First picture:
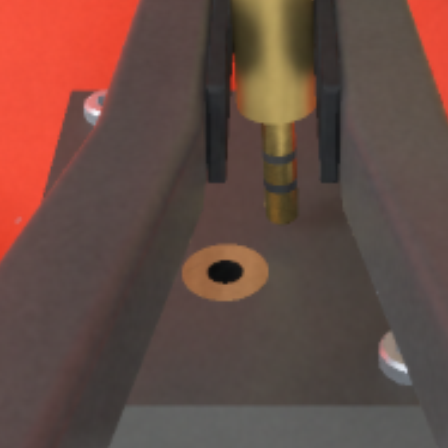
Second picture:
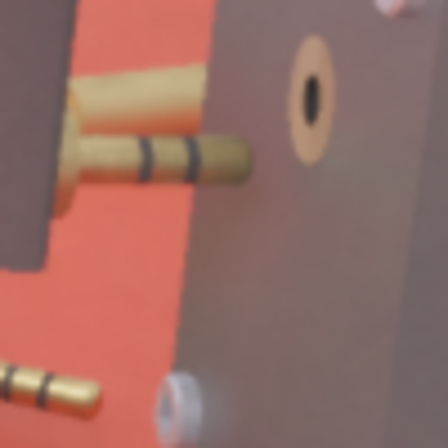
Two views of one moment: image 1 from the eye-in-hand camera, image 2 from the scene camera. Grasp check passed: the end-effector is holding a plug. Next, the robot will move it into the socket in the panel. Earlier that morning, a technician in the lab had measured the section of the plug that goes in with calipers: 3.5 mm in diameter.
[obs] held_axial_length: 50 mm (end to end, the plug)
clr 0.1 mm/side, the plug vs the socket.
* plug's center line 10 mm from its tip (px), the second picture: (114, 160)
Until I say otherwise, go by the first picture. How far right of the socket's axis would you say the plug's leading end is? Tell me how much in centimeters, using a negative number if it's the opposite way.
0.6
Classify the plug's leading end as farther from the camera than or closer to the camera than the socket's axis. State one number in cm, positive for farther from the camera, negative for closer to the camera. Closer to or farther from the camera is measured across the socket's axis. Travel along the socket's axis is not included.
0.6
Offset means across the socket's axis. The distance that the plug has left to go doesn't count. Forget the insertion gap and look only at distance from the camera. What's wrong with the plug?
Too far from the camera.
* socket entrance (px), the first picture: (225, 272)
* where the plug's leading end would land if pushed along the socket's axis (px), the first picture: (282, 234)
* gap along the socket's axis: 0.2 cm
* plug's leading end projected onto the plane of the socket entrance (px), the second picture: (274, 161)
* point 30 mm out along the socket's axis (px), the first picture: (221, 7)
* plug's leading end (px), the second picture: (247, 161)
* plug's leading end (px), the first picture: (282, 217)
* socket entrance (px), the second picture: (311, 100)
